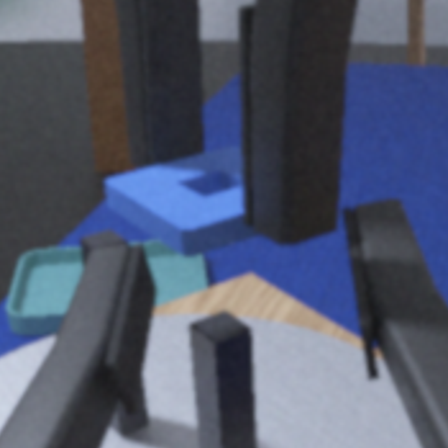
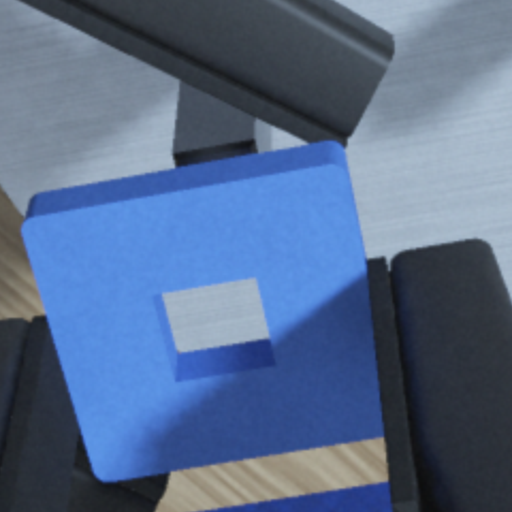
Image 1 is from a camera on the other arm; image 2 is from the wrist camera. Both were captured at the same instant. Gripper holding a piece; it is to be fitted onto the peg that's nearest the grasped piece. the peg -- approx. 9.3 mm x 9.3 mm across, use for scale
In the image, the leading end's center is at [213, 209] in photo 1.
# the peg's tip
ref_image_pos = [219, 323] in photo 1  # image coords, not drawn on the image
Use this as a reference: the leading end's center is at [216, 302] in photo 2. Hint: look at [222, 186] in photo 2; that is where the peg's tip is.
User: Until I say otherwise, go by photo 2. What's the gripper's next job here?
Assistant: It's lined up and straight, so guide it straight on.
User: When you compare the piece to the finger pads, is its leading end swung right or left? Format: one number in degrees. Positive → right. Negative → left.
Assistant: 0
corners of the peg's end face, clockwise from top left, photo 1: [192, 321], [225, 309], [247, 325], [214, 338]
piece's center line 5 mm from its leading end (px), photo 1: [212, 184]
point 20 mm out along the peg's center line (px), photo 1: [214, 231]
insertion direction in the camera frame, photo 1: [0.03, 0.93, 0.36]
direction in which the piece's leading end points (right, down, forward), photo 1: [0.03, 0.93, 0.36]
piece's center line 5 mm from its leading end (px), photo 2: [214, 329]
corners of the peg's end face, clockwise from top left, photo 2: [178, 160], [250, 147], [264, 211], [194, 223]
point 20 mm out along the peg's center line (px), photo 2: [217, 277]
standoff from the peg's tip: 24.5 mm
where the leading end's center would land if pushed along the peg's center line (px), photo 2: [222, 187]
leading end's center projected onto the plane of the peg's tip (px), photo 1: [220, 323]
